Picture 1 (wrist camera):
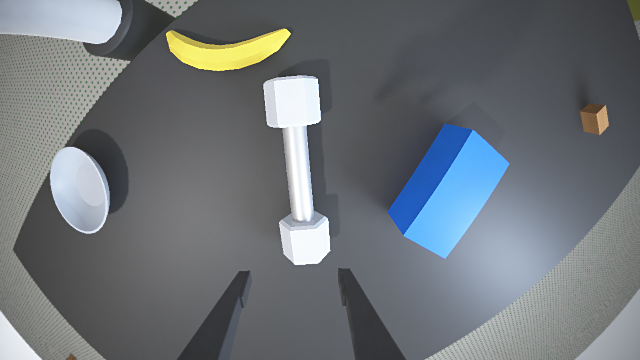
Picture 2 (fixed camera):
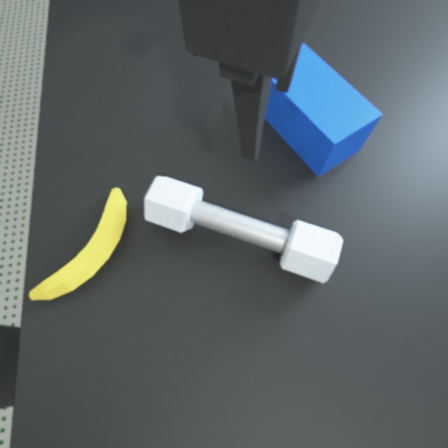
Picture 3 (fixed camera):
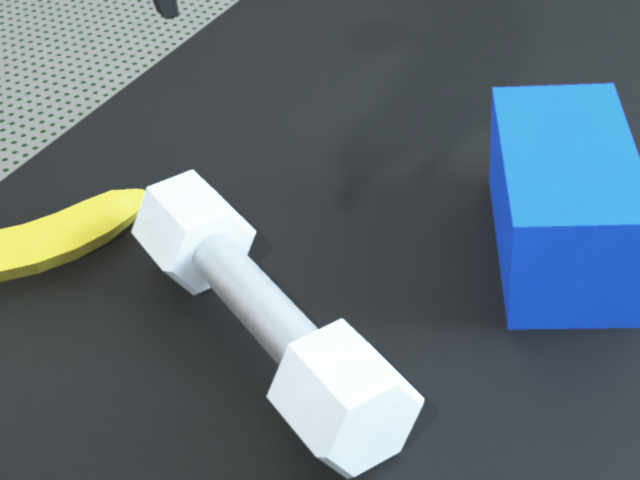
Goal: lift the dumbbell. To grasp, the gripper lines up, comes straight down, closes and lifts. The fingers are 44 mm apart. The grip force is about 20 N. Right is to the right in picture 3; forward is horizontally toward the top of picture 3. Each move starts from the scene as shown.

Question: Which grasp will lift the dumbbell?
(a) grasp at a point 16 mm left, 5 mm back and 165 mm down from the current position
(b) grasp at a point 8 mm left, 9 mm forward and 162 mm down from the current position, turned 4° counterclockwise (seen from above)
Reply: (b)

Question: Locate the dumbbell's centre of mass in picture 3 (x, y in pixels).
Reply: (260, 305)

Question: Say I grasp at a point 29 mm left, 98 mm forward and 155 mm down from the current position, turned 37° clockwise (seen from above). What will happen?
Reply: It slips out as the fingers close.

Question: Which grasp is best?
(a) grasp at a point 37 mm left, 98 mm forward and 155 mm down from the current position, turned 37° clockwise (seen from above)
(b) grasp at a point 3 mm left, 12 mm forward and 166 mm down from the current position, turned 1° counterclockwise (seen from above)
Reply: (b)

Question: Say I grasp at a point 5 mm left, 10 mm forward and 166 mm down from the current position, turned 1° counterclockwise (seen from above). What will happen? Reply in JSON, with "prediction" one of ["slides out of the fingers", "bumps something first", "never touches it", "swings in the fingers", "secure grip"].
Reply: {"prediction": "secure grip"}
